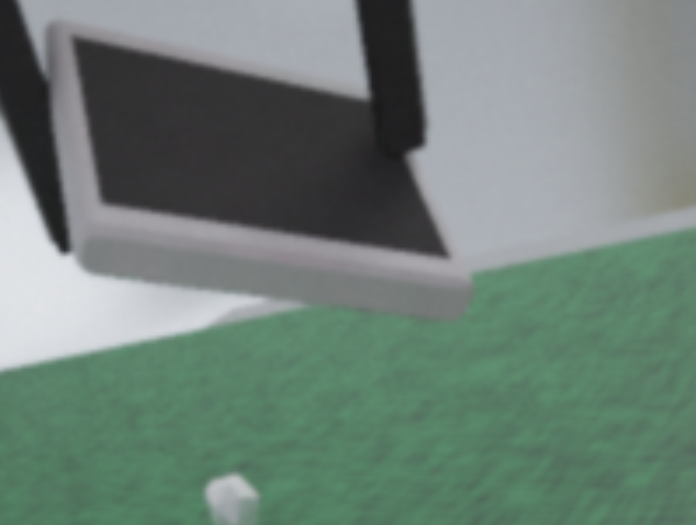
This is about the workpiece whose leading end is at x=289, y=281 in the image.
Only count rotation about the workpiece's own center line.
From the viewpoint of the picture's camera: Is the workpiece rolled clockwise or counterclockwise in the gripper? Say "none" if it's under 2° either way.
clockwise
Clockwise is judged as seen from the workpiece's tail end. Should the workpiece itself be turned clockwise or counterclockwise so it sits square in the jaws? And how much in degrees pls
clockwise, 26°
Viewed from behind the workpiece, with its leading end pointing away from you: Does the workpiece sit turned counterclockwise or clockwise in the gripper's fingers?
counterclockwise
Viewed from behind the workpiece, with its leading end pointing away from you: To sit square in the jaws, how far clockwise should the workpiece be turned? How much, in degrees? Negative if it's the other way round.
+26
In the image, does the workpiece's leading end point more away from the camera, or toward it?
toward
